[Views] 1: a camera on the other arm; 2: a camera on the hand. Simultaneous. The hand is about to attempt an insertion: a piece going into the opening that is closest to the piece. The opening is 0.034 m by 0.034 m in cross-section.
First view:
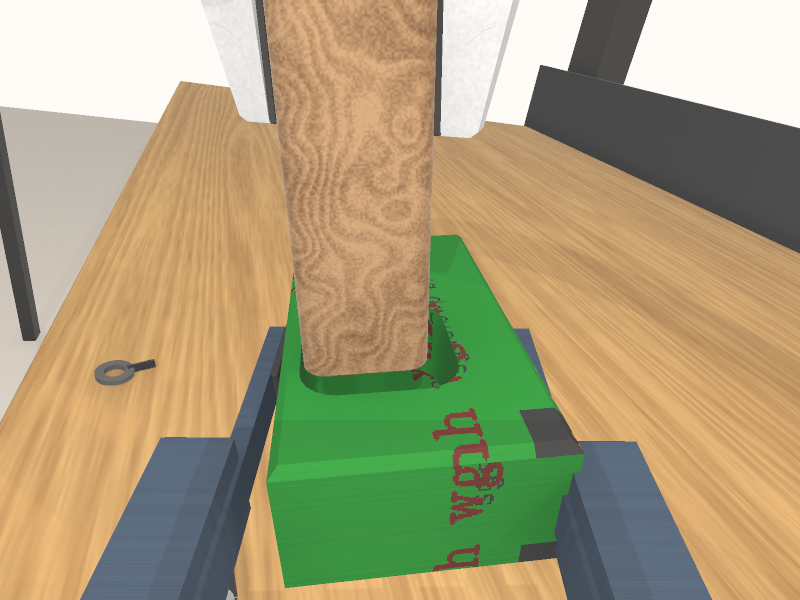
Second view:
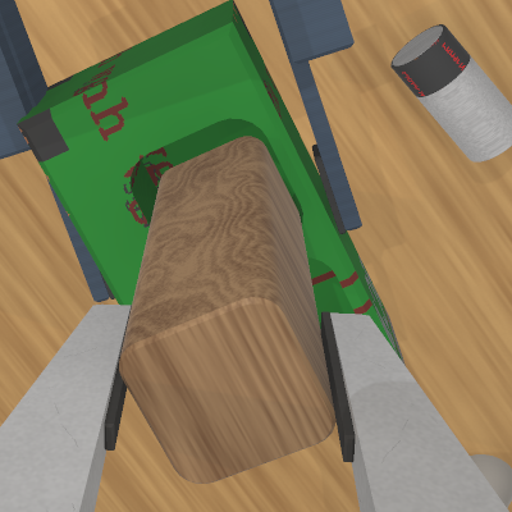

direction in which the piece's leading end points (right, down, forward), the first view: [0.00, 0.87, 0.49]
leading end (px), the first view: x=363, y=340
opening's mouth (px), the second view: x=216, y=200

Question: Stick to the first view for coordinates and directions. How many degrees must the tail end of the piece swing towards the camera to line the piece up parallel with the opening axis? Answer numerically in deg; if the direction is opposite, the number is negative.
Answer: 0.0
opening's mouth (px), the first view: x=376, y=344
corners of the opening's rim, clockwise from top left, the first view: x=304, y=311, x=436, y=303, x=466, y=385, x=297, y=398
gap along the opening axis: 0.5 mm

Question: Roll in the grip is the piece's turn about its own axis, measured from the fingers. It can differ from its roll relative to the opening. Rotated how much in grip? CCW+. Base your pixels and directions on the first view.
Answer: +26.8°

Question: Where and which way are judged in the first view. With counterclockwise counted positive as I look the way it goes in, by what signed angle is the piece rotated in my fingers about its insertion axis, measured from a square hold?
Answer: 26.8°

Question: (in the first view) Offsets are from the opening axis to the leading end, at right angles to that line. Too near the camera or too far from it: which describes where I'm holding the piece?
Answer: Too far from it.

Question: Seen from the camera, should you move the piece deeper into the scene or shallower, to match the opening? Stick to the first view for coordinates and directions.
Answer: Shallower
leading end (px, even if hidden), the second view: x=229, y=200

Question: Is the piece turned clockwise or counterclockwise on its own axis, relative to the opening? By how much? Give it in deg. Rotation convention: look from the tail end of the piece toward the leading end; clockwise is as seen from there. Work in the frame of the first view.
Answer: 0.0 degrees
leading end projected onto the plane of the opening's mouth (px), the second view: x=229, y=200
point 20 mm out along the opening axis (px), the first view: x=374, y=264
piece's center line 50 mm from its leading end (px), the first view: x=354, y=110
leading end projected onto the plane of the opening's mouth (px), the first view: x=364, y=342
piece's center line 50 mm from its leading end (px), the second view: x=228, y=325
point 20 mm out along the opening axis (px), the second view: x=214, y=241
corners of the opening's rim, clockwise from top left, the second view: x=117, y=167, x=251, y=106, x=315, y=233, x=183, y=288
